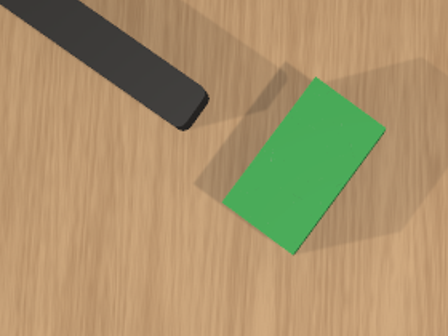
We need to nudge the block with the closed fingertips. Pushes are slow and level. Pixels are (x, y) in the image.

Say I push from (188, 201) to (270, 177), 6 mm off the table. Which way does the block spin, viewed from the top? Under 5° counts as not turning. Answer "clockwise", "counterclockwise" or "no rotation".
counterclockwise
